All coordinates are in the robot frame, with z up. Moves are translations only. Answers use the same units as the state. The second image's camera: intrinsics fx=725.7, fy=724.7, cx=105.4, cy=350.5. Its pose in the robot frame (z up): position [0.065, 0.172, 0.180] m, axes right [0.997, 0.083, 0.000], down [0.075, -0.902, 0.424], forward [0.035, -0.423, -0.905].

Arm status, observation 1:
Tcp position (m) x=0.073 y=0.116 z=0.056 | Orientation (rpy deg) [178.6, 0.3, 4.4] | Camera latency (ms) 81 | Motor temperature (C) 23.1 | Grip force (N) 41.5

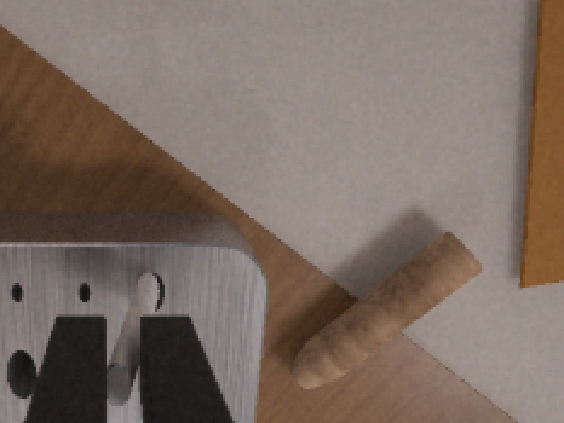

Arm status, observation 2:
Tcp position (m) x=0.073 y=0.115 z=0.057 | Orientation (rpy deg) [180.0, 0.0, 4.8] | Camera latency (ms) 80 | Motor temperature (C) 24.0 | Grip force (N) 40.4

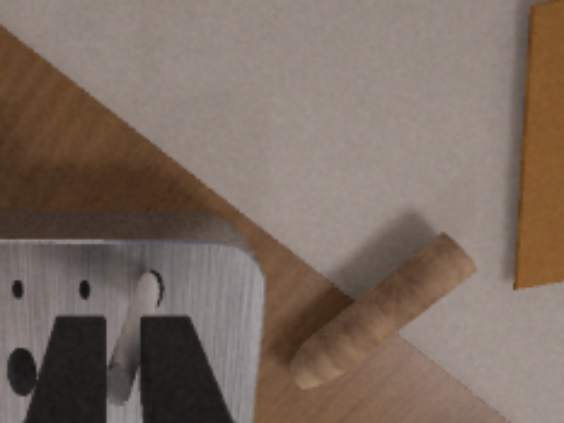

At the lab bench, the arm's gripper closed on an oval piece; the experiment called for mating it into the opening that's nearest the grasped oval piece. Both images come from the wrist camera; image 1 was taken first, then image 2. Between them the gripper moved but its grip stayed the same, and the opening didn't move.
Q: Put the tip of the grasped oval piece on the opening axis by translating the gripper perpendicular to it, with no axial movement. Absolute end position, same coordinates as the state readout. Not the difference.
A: x=0.074 y=0.114 z=0.057
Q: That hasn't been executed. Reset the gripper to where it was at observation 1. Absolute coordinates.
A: x=0.073 y=0.116 z=0.056
